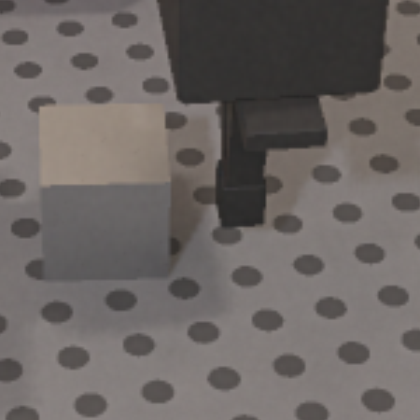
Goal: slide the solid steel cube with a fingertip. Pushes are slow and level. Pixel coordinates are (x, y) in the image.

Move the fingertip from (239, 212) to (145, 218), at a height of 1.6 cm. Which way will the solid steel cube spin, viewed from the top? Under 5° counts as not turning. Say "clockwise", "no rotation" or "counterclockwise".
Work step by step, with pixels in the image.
In the image, it goes mostly left.
The center of mass is at (103, 192). Projected to the push's height, it's at (103, 198).
The push's line passes below the center of mass.
Pushing left, below the center of mass, turns it clockwise.
Answer: clockwise
